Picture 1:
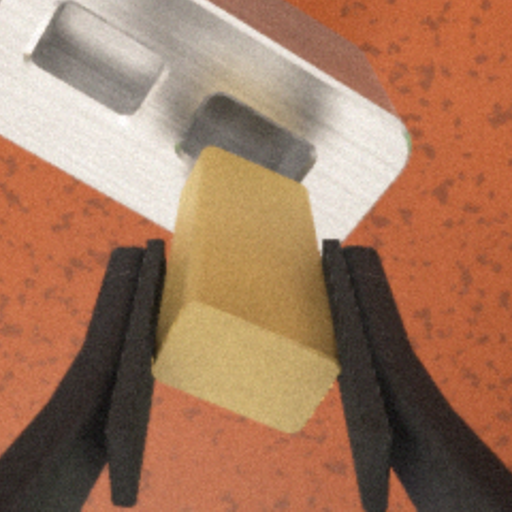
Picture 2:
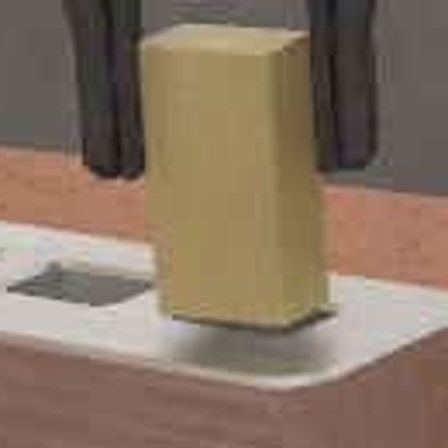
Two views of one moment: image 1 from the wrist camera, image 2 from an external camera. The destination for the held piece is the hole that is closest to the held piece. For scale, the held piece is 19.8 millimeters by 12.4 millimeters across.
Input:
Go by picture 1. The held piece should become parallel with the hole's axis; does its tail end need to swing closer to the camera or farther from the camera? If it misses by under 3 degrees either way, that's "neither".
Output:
neither
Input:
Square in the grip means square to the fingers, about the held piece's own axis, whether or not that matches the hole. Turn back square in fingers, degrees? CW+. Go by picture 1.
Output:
-26°
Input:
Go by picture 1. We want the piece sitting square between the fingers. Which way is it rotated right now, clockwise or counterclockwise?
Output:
Right now it's rotated clockwise, by 26°.
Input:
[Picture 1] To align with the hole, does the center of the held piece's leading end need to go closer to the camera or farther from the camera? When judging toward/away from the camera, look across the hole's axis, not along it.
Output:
closer
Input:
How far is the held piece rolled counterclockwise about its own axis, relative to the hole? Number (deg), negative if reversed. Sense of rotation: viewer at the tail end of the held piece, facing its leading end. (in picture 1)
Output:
8
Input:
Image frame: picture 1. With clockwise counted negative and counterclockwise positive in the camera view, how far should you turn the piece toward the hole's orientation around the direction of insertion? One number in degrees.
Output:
-8°
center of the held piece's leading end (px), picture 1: x=243, y=193
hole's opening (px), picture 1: x=245, y=151
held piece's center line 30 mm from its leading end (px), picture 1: x=244, y=334
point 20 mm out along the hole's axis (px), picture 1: x=245, y=224
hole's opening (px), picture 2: x=253, y=310
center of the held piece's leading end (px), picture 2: x=244, y=306
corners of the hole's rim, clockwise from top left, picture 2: x=159, y=314, x=224, y=287, x=347, y=307, x=283, y=335
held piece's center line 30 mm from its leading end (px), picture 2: x=226, y=78
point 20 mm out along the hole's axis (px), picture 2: x=241, y=161
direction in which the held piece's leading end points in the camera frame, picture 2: [0.04, 0.97, 0.25]
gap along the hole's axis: 2.6 mm
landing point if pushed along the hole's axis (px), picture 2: x=245, y=326
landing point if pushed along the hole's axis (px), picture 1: x=243, y=185
